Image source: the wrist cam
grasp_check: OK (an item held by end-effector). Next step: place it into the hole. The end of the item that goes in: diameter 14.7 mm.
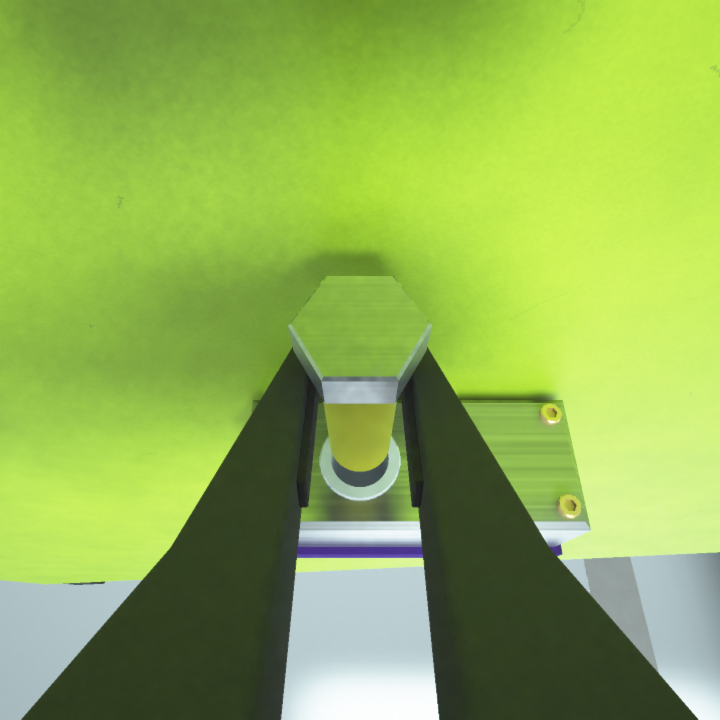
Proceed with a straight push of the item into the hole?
Yes. It's lined up and straight, so slide it straight in.
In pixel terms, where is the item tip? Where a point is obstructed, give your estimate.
[359, 444]
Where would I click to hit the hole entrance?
[360, 458]
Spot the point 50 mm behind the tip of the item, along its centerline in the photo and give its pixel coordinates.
[359, 339]
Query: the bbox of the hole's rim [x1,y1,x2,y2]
[331, 431, 388, 486]
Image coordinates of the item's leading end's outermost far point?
[360, 422]
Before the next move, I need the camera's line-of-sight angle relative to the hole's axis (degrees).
18 deg
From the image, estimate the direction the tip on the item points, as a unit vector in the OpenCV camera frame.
[0.00, 0.49, 0.87]
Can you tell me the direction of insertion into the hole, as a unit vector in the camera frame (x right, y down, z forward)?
[0.00, 0.49, 0.87]
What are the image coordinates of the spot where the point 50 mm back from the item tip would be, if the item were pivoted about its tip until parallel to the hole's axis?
[359, 339]
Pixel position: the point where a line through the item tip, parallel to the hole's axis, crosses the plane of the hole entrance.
[359, 457]
